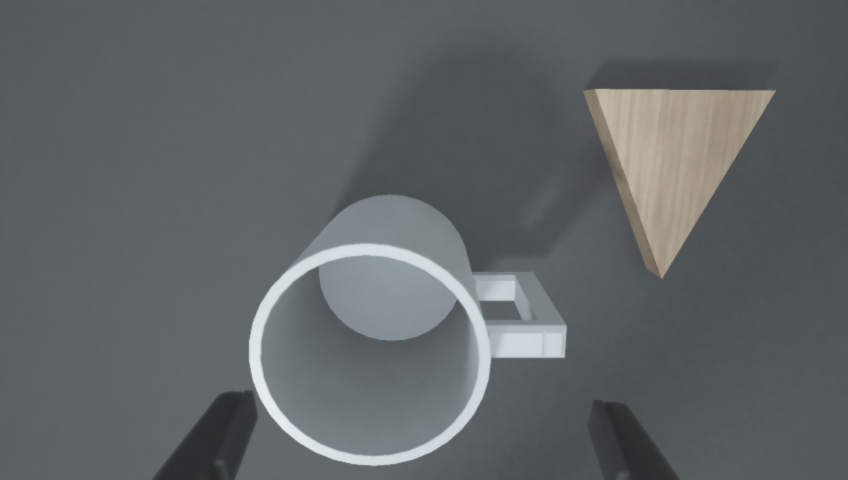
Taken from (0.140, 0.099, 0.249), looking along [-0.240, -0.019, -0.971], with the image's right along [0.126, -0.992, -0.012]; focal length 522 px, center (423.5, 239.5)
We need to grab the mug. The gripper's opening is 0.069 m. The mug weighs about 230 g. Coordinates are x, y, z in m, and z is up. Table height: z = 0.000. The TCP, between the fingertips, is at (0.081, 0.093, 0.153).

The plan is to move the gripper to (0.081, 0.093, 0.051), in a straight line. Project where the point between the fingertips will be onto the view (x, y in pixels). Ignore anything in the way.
(426, 266)

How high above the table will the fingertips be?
0.051 m

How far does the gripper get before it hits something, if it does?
About 0.091 m
